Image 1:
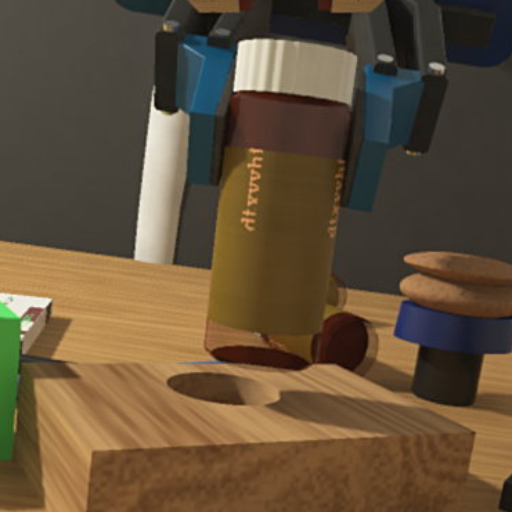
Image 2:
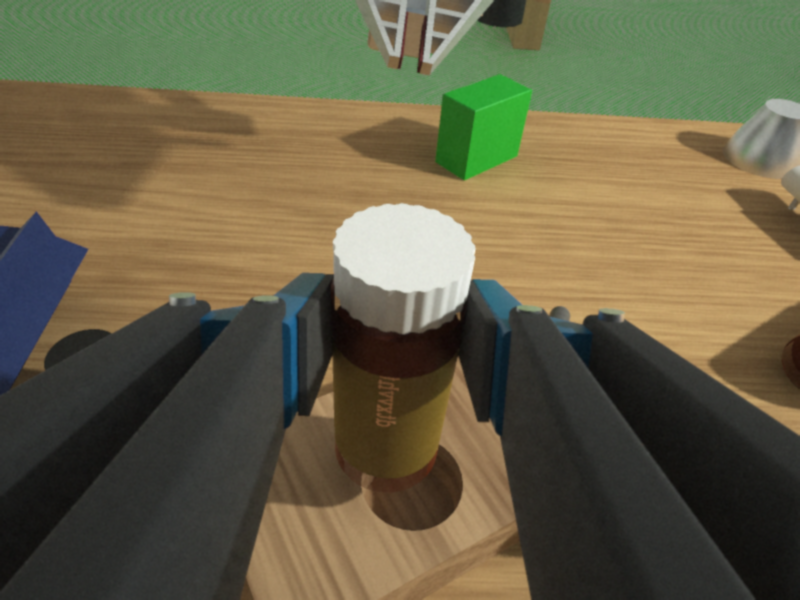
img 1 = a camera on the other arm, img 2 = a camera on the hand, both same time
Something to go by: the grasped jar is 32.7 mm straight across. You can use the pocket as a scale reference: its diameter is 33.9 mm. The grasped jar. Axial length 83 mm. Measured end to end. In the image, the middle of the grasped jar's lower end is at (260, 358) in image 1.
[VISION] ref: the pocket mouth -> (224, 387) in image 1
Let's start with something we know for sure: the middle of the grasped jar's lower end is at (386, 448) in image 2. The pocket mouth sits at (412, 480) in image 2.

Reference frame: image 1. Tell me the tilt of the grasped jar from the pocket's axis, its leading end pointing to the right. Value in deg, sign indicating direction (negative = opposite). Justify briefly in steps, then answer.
Leading end at (260, 358)
50 mm back along its center line: (282, 179)
If it were straight, that would be at (284, 180)
The difference has a component of 2.6 px to the left
At about 3.69 px/mm, that's 2.6 / 3.69 = 0.7 mm
Its top leans asin(0.7 / 50) = 1° that way, so its leading end points to the right
So: 1
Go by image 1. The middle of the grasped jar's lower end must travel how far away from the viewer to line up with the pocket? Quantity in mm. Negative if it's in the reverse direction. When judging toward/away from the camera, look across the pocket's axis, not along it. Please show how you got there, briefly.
Image 1: leading end at (260, 358), pocket at (224, 387)
Image 2: leading end at (386, 448), pocket at (412, 480)
Let g be the gap along the axis, d the offset away from image 1's camera, and s the offset to the right in image 1
s ≈ 9.2 mm
In image 1 it looks 9.6 mm out along the axis: 0.97 g + 0.26 d - 0.01 s = 9.6
In image 2 it looks 8.5 mm out along the axis: 0.46 g - 0.88 d - 0.14 s = 8.5
Solving: g = 11.4 mm, d = -5.2 mm
So: 5.2
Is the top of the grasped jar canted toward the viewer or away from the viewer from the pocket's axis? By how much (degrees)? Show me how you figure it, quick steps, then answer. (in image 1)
If it were straight, the grasped jar would be seen about 77° from end-on
It's seen about 76° from end-on
Its top leans 77 - 76 = 1° toward the viewer, so its leading end points away from the viewer
So: 1 degree toward
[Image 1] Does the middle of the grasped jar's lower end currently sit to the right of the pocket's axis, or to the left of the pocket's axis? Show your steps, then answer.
Leading end at (260, 358), pocket at (224, 387)
Gap along the axis ≈ 11.4 mm
Pushed straight in, it lands at (254, 396)
Its miss has a component of 31.7 px to the right
Scale that way ≈ 3.44 px/mm
Offset = 31.7 / 3.44 = 9.2 mm
So: Right
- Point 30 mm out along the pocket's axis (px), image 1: (237, 287)
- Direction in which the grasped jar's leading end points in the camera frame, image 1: [-0.12, 0.97, 0.22]
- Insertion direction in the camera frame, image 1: [-0.13, 0.97, 0.20]
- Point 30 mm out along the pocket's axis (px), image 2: (419, 431)
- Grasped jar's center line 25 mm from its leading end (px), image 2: (390, 402)
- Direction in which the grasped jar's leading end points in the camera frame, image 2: [-0.07, 0.71, 0.70]
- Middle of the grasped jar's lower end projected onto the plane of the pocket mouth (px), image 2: (384, 465)
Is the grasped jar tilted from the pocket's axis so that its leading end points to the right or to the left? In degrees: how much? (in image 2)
1 degree left
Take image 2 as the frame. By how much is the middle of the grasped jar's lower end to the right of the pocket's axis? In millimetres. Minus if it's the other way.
-9.7
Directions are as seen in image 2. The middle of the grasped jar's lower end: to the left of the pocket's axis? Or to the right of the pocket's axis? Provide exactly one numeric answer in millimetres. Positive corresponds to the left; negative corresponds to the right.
9.7
